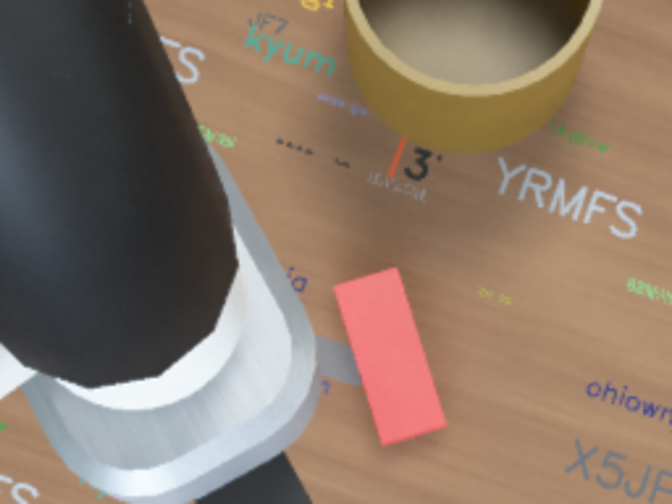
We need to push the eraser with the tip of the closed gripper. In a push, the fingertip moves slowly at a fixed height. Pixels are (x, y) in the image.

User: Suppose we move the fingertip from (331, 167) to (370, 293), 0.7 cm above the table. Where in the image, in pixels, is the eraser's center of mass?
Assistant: (389, 356)

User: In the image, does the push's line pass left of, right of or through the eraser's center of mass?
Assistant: Through it

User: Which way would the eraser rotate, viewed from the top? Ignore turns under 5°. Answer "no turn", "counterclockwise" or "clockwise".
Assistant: no turn
